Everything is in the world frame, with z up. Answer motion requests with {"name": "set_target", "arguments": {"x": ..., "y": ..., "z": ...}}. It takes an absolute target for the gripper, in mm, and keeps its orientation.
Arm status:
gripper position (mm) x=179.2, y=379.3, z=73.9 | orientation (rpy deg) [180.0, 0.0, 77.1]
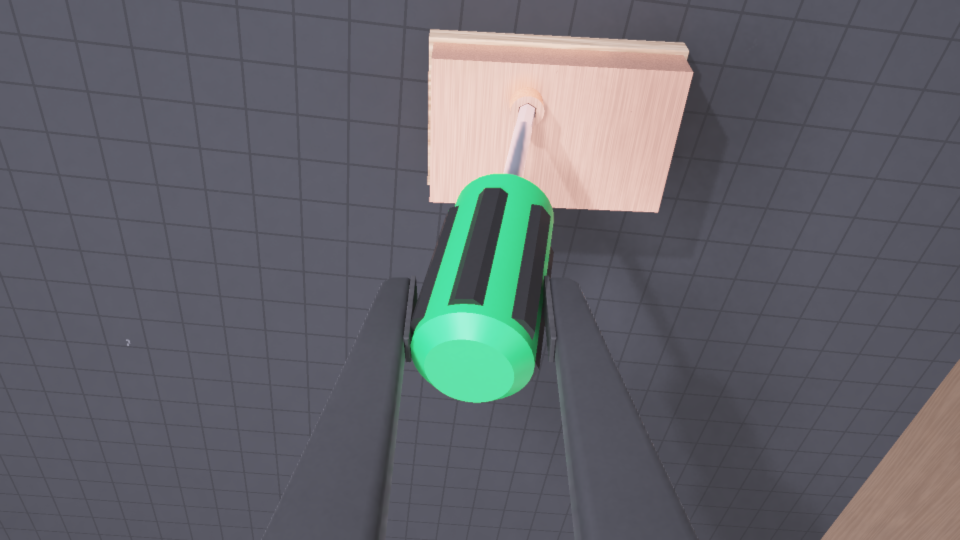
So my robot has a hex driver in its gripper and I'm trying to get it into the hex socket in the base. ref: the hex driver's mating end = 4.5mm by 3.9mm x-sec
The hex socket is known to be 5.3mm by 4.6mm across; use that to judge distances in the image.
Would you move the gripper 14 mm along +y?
{"name": "set_target", "arguments": {"x": 179.2, "y": 393.3, "z": 73.9}}
